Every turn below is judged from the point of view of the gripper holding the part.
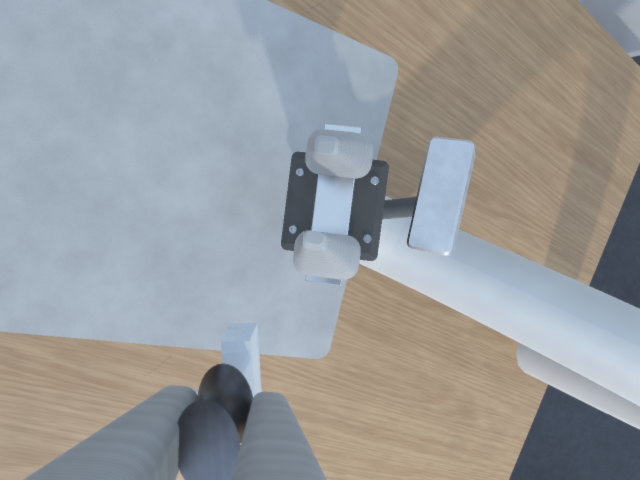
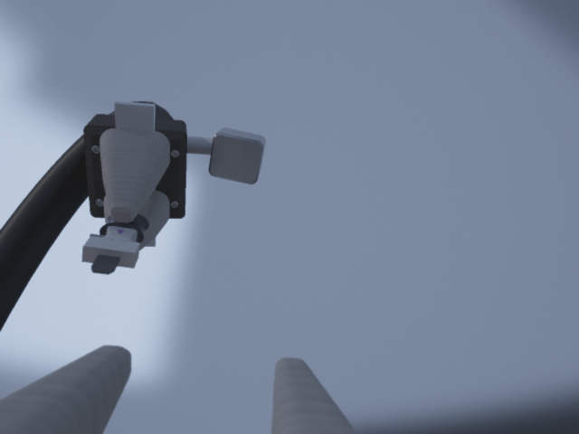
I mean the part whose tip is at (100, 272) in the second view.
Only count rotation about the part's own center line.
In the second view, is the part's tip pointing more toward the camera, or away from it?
toward
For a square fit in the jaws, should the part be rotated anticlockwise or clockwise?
clockwise
